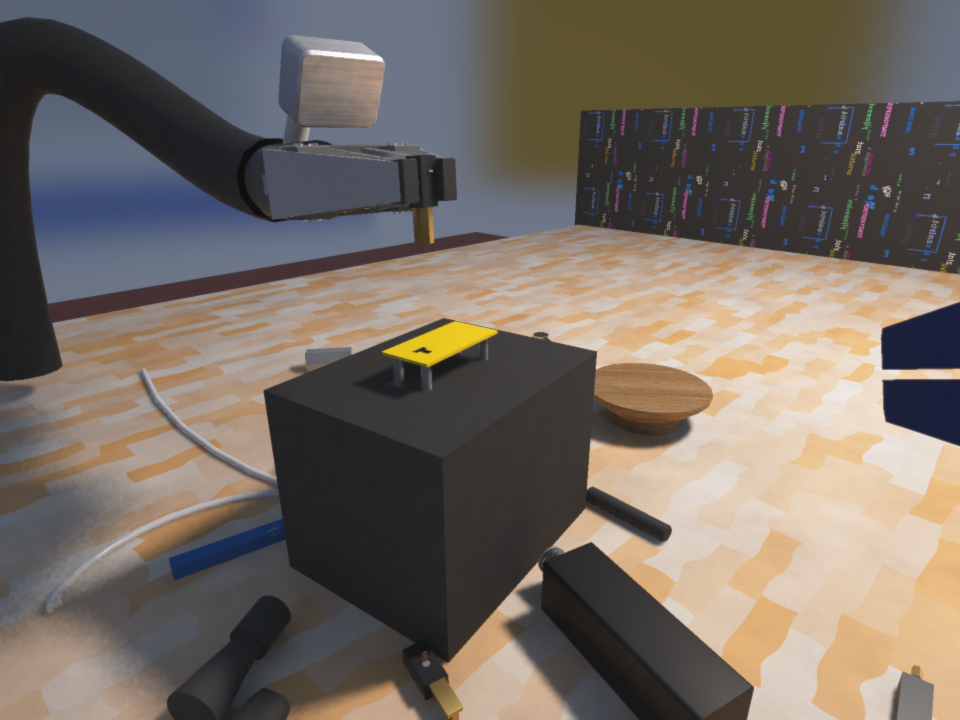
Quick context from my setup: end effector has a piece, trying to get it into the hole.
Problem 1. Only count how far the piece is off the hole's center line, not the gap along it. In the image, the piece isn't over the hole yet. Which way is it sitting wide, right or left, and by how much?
Right, 3.0 mm
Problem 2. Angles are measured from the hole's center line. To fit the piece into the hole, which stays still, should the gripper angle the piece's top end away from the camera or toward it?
Angle the top end 3.3 degrees toward the camera.
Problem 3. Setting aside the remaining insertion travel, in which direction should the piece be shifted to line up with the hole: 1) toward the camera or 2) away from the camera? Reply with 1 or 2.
2
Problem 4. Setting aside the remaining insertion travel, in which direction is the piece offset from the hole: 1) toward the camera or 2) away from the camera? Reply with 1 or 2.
1
